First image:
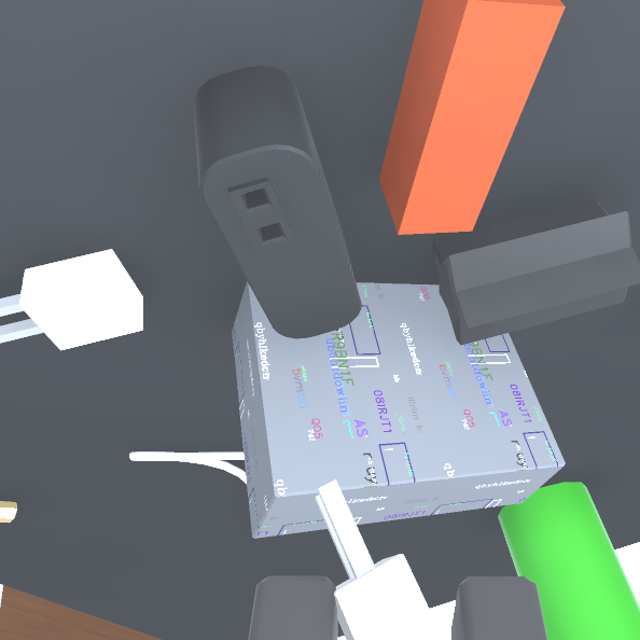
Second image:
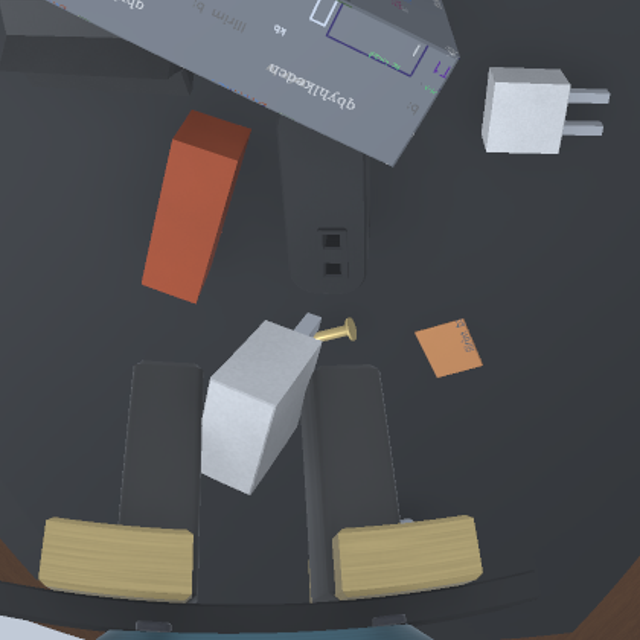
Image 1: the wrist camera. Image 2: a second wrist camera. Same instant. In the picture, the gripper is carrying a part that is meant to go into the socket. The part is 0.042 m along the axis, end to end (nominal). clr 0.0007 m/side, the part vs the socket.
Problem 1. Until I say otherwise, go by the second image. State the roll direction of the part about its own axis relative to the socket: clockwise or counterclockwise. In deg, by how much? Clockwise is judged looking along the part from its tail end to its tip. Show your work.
Across its tip, its midline runs from [300, 338] to [314, 343]
Matched to the socket, that would run from [300, 340] to [314, 342]
So it's rolled about 12° clockwise
=> 12° clockwise

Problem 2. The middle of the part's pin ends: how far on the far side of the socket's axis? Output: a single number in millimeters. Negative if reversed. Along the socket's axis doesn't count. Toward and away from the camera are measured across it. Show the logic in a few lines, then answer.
The second image: tip at [307, 341], socket at [332, 256]
The first image: tip at [324, 489], socket at [262, 218]
Let g be the gap along the axis, d the offset away from the second image's camera, and s the offset to the right in the second image
s ≈ -3.0 mm
In the second image it looks 21.5 mm out along the axis: 0.63 g + 0.78 d + 0.01 s = 21.5
In the first image it looks 54.4 mm out along the axis: 0.72 g - 0.69 d + 0.02 s = 54.4
Solving: g = 57.5 mm, d = -18.9 mm
=> -18.9

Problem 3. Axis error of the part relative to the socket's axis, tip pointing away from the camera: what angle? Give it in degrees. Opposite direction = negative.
15

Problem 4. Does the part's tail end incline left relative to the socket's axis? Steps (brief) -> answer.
Tip at [307, 341]
30 mm back along its center line: [256, 408]
If it were straight, that would be at [287, 441]
The difference has a component of 36.0 px left
At about 4.95 px/mm, that's 36.0 / 4.95 = 7.3 mm
Its tail end leans asin(7.3 / 30) = 14° that way, so its tip points right
=> yes
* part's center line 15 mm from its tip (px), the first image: [358, 566]
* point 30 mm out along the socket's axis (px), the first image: [279, 324]
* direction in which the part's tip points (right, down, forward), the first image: [-0.46, -0.80, 0.39]
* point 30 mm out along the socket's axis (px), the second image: [322, 319]
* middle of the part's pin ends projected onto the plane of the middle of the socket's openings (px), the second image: [330, 209]
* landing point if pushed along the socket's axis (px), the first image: [285, 266]

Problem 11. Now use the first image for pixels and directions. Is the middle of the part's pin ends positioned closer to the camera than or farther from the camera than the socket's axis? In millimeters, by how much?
18.9 mm farther
